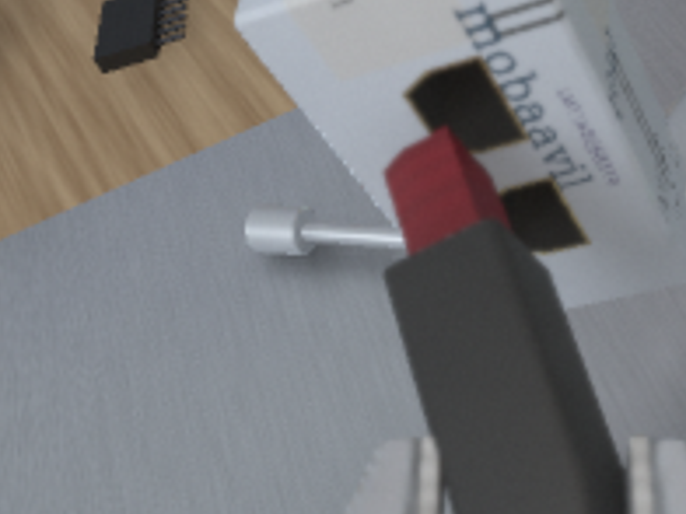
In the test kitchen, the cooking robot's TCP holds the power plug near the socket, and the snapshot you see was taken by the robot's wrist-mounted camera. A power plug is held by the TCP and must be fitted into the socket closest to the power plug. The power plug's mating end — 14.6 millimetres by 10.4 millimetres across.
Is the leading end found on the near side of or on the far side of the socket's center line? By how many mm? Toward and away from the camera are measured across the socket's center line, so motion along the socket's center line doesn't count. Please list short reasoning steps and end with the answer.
Leading end at (434, 168), socket at (463, 111)
Gap along the axis ≈ 4.9 mm
Pushed straight in, it lands at (437, 140)
Its miss has a component of 31.8 px to the far side
Scale that way ≈ 5.3 px/mm
Offset = 31.8 / 5.3 = 6.0 mm
Final answer: far side, 6.0 mm
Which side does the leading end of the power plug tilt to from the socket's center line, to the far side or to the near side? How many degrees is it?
near side, 6°
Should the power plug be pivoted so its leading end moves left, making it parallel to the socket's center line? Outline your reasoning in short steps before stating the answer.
Leading end at (434, 168)
30 mm back along its center line: (502, 370)
If it were straight, that would be at (415, 364)
The difference has a component of 87.5 px right
At about 8.6 px/mm, that's 87.5 / 8.6 = 10.2 mm
Its tail end leans asin(10.2 / 30) = 20° that way, so its leading end points left
Final answer: no
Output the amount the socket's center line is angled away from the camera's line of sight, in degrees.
46°
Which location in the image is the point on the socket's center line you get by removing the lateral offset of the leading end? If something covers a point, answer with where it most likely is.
(461, 139)
